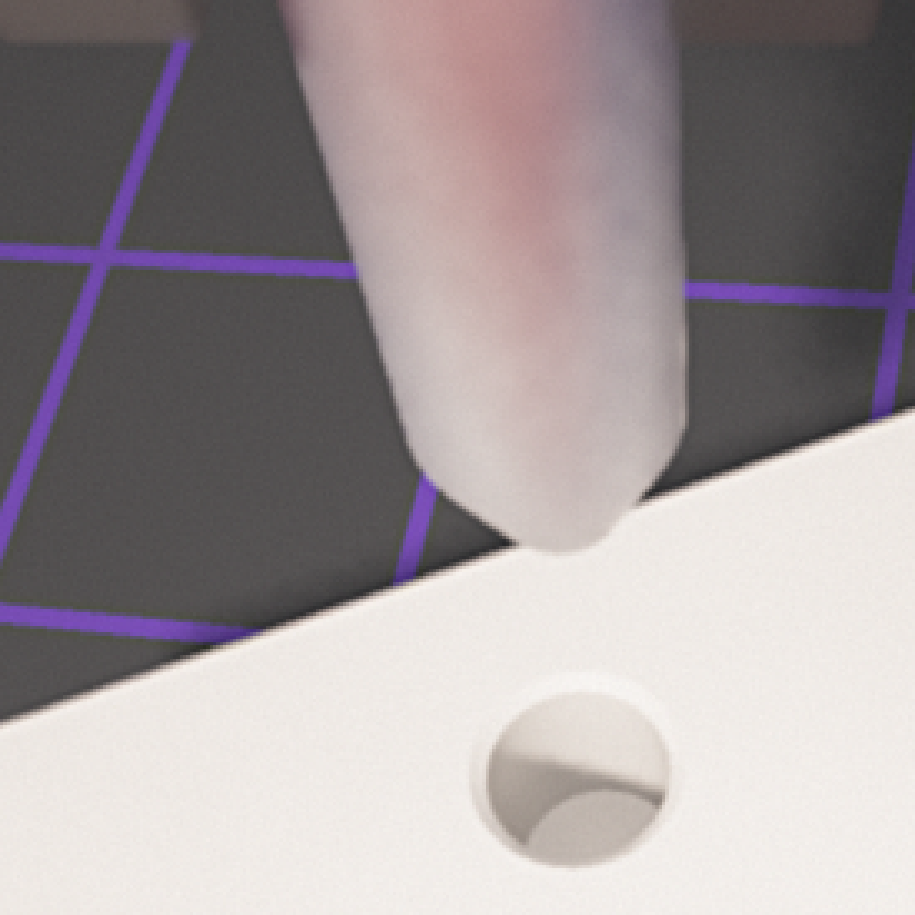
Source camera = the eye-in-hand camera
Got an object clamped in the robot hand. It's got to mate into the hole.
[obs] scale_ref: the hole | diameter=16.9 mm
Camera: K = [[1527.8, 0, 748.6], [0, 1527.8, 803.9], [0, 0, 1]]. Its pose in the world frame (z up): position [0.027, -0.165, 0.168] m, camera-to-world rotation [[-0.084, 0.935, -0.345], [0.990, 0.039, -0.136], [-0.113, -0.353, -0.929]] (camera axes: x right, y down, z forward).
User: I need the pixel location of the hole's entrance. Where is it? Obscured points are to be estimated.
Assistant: [576, 767]

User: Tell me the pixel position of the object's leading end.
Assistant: [560, 502]

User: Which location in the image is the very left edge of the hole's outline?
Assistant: [484, 790]

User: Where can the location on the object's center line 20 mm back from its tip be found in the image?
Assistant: [527, 286]

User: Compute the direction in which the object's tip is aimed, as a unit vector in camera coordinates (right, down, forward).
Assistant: [-0.02, 0.40, 0.92]

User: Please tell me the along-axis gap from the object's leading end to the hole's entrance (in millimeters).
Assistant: 41.0

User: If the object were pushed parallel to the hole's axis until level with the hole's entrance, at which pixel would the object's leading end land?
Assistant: [617, 764]

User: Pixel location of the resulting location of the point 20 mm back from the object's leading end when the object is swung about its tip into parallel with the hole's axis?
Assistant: [514, 286]

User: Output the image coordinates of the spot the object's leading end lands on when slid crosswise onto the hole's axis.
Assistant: [505, 506]

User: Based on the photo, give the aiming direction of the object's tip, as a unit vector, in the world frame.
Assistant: [0.05, -0.13, -0.99]

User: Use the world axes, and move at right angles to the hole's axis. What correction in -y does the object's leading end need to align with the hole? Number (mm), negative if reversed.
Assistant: 3.6

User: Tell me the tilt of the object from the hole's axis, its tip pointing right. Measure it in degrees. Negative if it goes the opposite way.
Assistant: -2

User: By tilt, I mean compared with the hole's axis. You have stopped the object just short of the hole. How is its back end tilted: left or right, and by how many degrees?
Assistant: Right, 2°

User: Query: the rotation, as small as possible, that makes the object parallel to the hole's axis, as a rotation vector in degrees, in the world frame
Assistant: [2, 0, 0]
